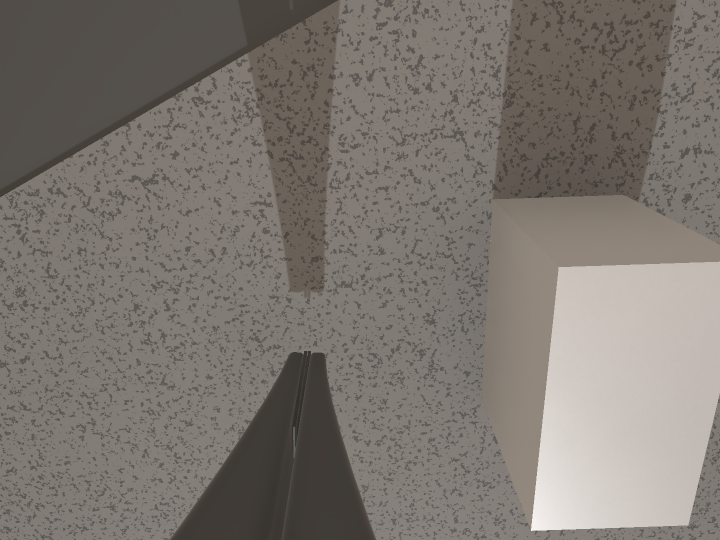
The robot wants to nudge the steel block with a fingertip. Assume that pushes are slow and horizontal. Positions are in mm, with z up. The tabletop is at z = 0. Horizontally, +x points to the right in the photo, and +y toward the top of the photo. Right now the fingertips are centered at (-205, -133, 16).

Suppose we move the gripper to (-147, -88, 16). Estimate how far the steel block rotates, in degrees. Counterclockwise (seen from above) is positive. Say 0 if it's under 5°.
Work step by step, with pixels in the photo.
The push goes from (307, 381) to (556, 209).
In the photo, it goes mostly right.
The center of mass is at (581, 347). Projected to the push's height, it's at (568, 330).
The push's line passes above the center of mass.
Pushing right, above the center of mass, turns it clockwise.
Answer: -30

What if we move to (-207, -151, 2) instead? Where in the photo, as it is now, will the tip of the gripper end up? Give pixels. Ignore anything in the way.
(306, 408)

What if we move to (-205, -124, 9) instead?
(308, 338)
